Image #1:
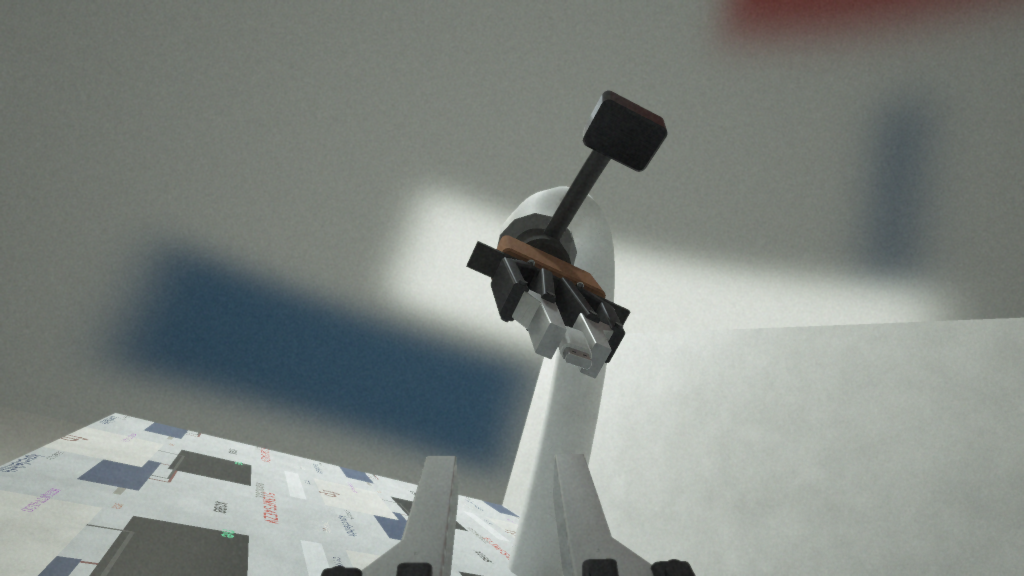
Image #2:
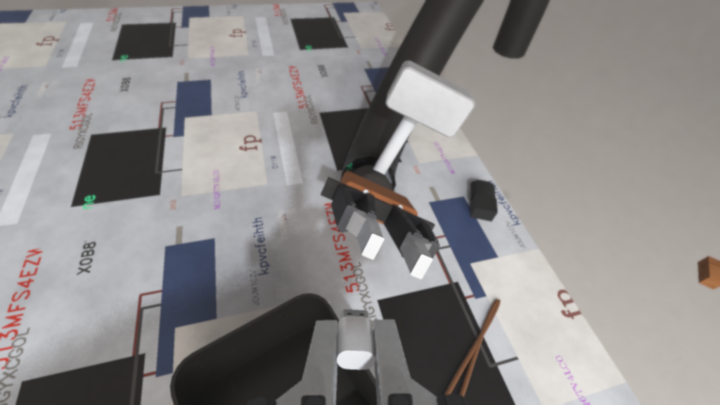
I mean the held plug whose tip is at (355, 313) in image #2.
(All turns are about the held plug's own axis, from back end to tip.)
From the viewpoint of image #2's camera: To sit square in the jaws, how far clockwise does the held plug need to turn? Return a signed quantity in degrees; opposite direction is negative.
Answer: -5
